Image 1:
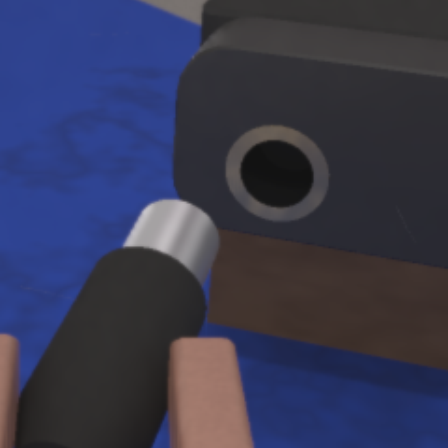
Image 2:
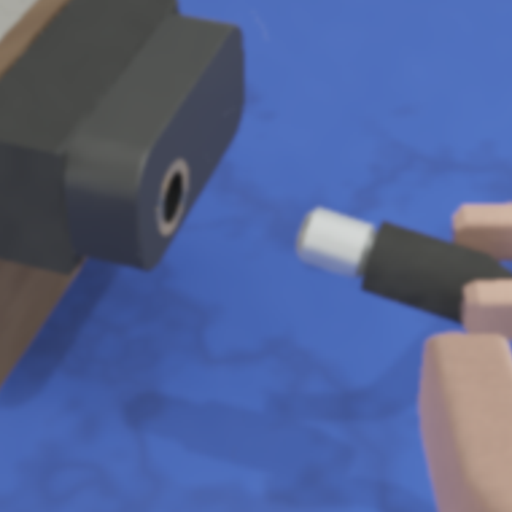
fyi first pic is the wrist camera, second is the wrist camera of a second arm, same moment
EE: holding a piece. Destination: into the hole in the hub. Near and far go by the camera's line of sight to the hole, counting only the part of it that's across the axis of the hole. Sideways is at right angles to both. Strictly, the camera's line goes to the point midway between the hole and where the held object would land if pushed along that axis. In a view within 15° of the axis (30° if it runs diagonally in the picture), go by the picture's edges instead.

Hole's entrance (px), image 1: [276, 174]
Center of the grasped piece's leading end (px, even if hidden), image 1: [181, 228]
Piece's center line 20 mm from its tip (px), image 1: [130, 330]
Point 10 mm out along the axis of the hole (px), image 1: [263, 202]
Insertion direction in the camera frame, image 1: [0.29, -0.36, 0.89]
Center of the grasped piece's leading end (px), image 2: [302, 232]
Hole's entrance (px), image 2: [173, 197]
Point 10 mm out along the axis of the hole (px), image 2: [219, 207]
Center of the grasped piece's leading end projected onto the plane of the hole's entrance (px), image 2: [158, 200]
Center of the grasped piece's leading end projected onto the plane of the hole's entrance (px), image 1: [233, 139]

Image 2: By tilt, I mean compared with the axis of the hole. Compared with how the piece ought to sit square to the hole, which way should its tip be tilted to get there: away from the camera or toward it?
Away from the camera

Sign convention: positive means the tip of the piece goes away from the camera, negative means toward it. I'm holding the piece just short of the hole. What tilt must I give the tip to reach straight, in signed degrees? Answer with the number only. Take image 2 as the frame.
5

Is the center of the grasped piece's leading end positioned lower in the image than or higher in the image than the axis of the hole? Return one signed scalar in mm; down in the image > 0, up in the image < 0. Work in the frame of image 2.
1.2

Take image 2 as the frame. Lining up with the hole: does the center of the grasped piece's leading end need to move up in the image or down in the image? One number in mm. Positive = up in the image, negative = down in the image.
1.2

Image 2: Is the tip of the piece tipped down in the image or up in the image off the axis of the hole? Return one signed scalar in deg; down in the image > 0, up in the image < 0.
-6

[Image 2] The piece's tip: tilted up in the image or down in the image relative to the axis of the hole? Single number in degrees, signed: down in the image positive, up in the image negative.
-6

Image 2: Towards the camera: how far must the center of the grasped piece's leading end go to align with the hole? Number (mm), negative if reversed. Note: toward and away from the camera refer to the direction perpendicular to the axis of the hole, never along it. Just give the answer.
-8.2

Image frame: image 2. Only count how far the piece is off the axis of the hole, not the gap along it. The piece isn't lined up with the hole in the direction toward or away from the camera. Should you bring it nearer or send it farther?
Farther
